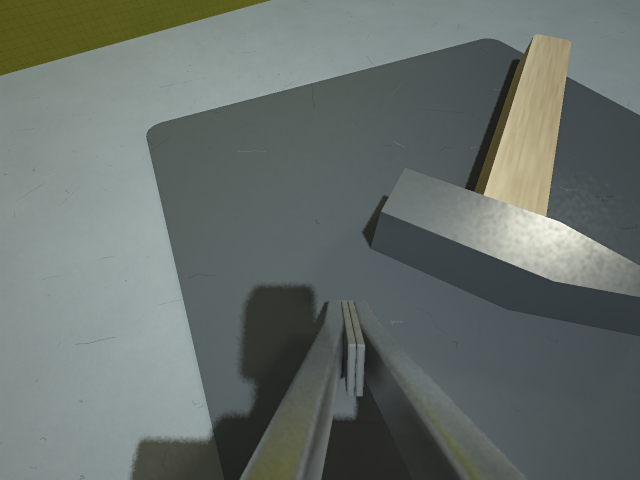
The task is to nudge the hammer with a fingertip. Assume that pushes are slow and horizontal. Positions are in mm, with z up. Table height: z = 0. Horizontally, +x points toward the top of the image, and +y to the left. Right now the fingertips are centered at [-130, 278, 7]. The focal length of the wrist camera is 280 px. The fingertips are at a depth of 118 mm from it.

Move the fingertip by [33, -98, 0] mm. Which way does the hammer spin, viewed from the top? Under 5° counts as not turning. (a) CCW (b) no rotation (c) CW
a
